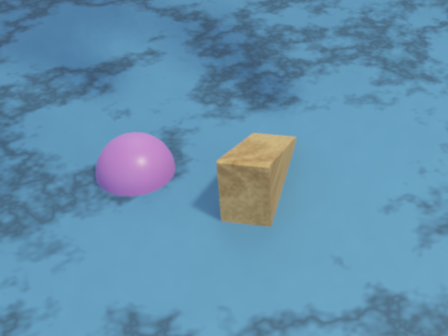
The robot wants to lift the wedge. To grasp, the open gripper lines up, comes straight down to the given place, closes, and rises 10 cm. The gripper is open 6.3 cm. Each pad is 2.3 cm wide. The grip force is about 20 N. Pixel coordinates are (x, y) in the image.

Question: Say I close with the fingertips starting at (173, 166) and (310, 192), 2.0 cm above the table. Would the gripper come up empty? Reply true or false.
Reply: false
